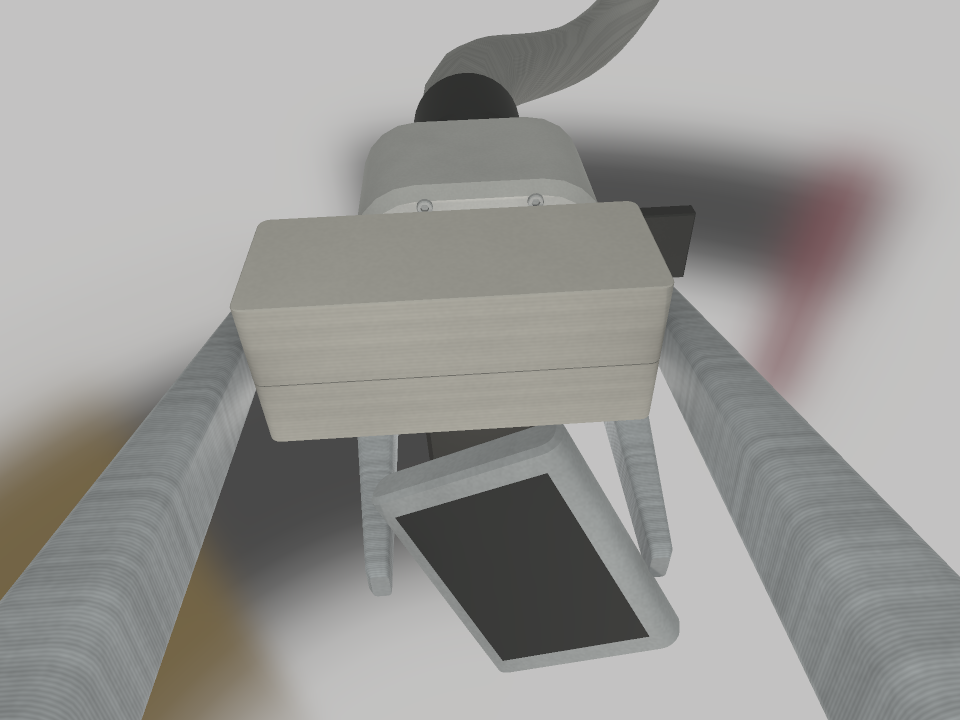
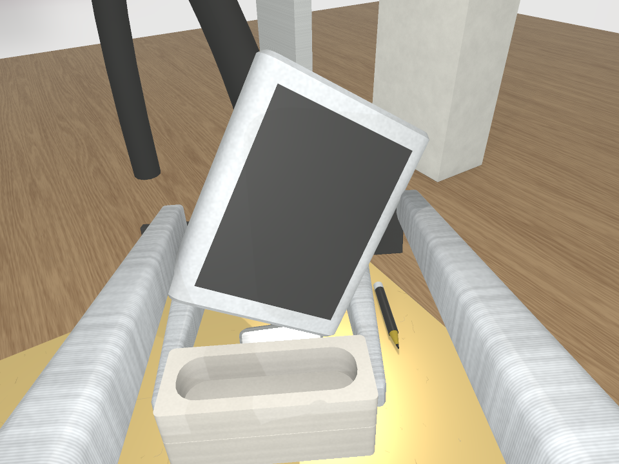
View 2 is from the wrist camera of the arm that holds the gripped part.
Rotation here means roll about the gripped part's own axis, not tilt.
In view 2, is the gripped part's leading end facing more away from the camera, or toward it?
Away
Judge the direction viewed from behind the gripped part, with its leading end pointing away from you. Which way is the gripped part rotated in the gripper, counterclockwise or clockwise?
Counterclockwise
